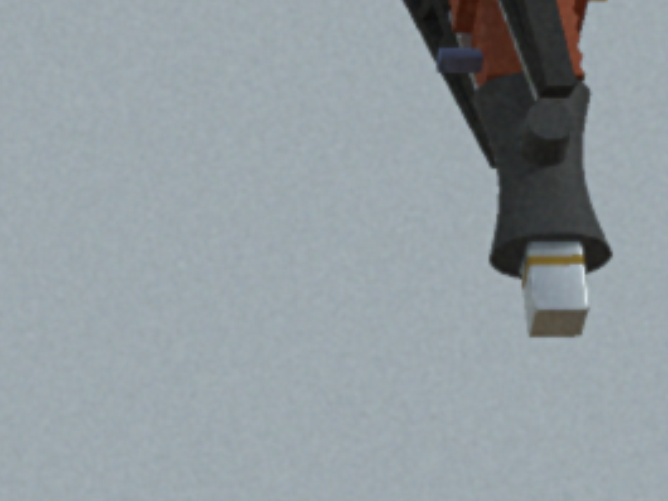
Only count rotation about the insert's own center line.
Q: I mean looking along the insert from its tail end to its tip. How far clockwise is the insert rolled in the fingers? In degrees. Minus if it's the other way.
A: 15
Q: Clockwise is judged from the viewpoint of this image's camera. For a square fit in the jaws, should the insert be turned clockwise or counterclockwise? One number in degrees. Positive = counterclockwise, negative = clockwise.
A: -15
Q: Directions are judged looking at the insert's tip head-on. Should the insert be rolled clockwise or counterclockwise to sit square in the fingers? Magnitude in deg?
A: Clockwise, 15 degrees
